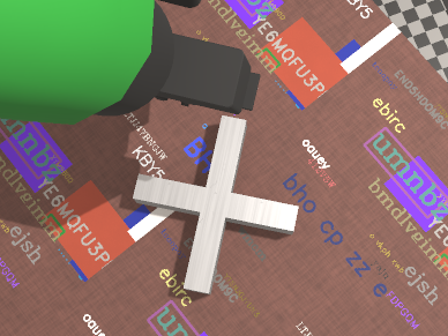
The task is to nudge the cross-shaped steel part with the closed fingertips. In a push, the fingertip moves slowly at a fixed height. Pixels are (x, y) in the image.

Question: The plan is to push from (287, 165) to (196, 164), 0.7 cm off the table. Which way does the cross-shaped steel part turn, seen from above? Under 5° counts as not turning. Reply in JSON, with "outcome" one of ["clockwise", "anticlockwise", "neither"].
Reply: {"outcome": "anticlockwise"}

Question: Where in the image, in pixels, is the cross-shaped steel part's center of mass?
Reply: (216, 204)
